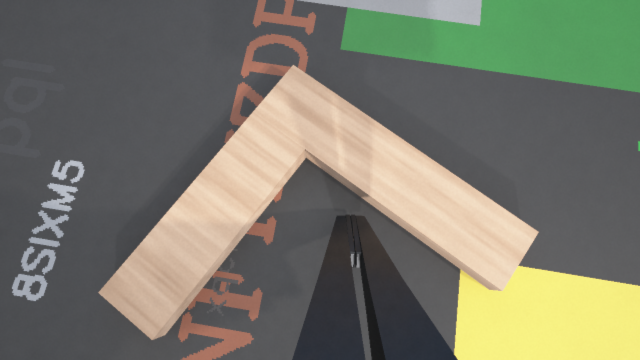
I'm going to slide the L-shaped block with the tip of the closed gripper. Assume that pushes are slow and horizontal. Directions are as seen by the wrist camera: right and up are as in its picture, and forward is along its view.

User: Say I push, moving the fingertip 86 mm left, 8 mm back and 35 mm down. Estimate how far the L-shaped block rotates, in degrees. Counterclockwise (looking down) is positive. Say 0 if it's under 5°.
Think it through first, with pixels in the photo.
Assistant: The push goes from [350, 221] to [95, 328].
In the photo, it goes mostly left.
The center of mass is at [312, 192].
The push's line passes below the center of mass.
Pushing left, below the center of mass, turns it clockwise.
Answer: -10

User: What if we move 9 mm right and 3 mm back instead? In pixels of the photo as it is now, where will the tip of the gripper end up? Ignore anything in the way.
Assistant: [375, 222]

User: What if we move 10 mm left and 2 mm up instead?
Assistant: [322, 215]

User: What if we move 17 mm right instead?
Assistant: [398, 221]
